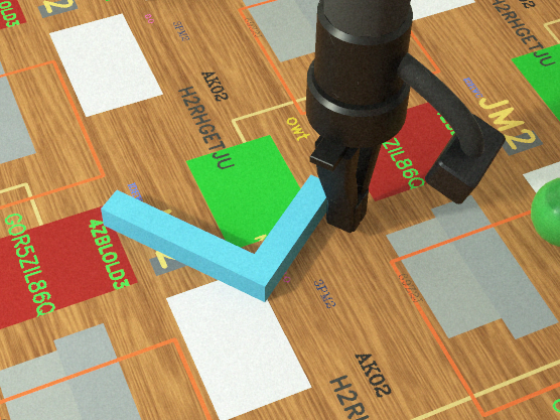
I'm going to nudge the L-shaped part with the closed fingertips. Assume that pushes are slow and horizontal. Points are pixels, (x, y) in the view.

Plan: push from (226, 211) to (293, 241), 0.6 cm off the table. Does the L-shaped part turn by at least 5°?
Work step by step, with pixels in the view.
In the view, it goes mostly right.
The center of mass is at (229, 238).
The push's line passes above the center of mass.
Pushing right, above the center of mass, turns it clockwise.
Answer: Yes
